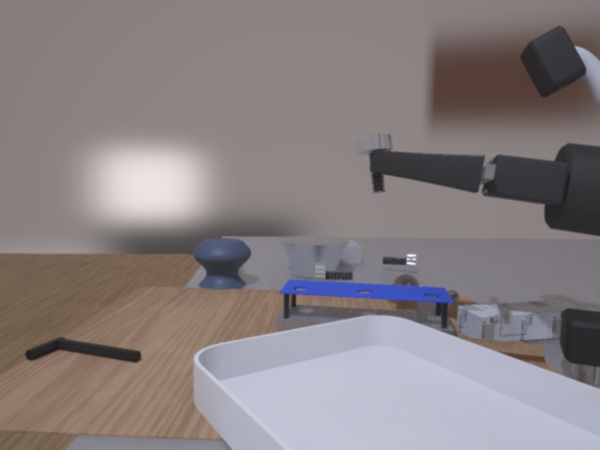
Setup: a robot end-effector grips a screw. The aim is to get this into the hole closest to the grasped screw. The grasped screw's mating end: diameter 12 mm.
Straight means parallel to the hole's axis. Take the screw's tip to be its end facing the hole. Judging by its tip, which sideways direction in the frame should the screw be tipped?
Left

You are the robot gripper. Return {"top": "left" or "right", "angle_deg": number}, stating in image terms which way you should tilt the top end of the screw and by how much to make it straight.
{"top": "right", "angle_deg": 8}

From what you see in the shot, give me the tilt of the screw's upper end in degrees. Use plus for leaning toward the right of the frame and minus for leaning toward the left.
-8°

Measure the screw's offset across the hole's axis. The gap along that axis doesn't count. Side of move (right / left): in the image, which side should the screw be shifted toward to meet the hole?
Left
